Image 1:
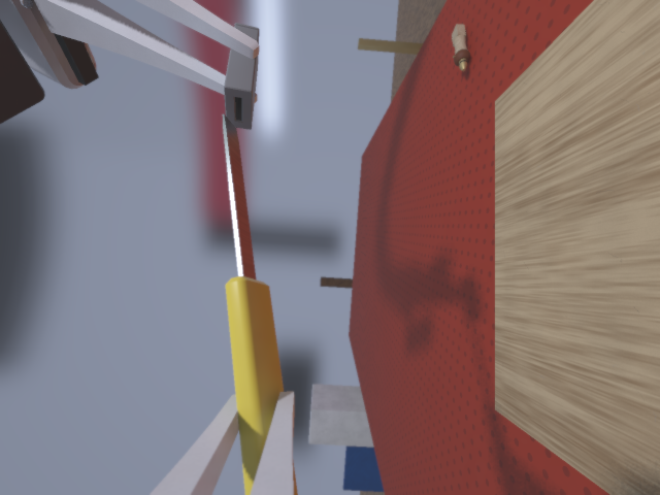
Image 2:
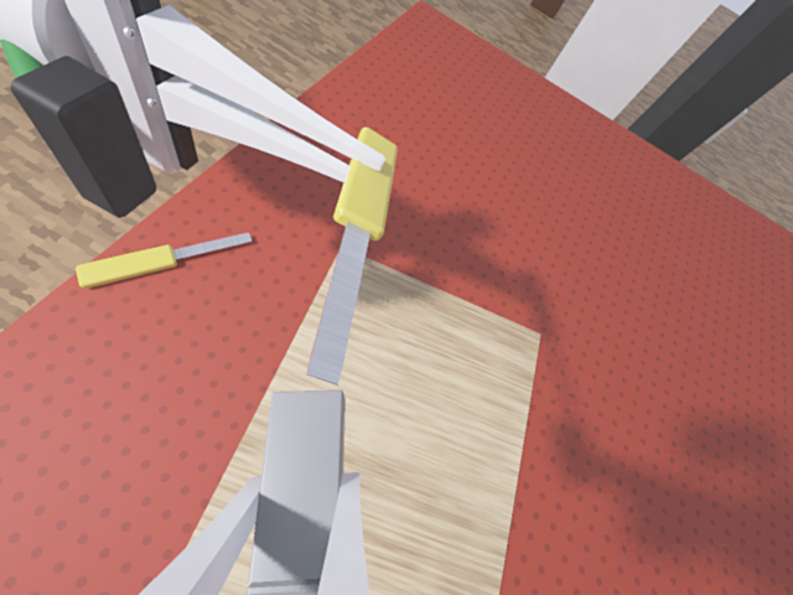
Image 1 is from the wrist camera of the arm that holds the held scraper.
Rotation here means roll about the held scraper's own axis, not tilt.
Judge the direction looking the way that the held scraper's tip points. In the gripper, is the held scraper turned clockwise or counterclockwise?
Counterclockwise
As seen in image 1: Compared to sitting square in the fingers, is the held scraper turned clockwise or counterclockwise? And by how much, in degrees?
15 deg counterclockwise
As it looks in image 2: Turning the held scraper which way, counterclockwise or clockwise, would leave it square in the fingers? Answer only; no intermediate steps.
Counterclockwise
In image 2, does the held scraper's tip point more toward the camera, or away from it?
Toward
